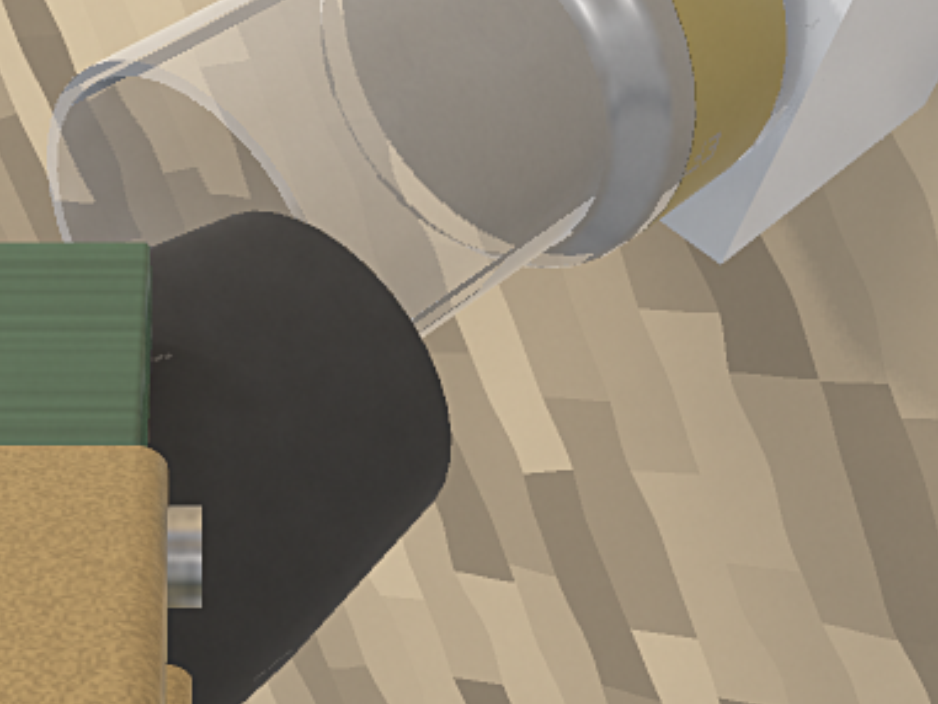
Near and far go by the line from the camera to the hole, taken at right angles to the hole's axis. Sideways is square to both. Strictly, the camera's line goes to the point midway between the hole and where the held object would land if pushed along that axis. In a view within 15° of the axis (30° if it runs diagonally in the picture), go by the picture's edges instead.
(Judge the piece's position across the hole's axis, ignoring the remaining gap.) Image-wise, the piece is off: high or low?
Low
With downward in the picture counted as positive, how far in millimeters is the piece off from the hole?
+14.6 mm
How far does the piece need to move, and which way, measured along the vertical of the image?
14.6 mm toward the top
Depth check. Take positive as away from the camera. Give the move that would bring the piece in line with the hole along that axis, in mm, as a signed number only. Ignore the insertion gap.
+16.5
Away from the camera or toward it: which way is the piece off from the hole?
toward
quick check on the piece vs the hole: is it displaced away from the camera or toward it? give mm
toward the camera, 16.5 mm
